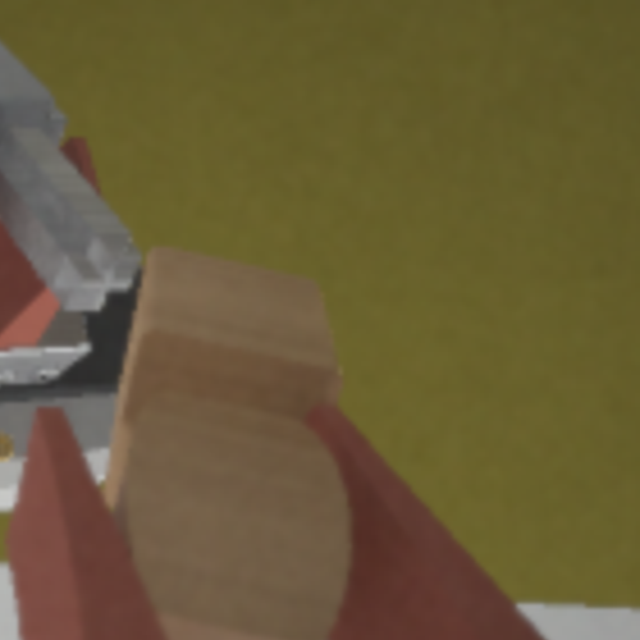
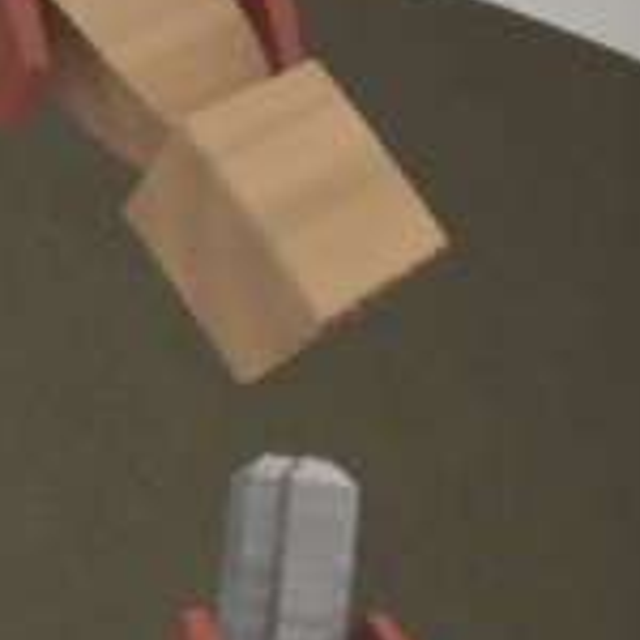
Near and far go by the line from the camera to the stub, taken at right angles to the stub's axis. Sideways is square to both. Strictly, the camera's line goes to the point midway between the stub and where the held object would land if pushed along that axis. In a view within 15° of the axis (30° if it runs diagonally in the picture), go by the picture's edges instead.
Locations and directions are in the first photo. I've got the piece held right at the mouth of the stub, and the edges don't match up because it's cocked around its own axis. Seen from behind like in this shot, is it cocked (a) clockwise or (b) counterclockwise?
b
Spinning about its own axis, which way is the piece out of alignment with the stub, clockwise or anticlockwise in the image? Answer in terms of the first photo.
It's out anticlockwise.
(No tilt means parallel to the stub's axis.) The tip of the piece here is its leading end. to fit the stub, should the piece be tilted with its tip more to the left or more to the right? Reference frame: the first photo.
left
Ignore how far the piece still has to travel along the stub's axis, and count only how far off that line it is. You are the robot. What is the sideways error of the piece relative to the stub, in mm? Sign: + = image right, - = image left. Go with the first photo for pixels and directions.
+5.6 mm
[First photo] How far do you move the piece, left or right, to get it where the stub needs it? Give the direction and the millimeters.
5.6 mm left
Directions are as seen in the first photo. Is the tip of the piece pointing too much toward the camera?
No
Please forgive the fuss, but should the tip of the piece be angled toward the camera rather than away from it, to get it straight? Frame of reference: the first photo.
Yes
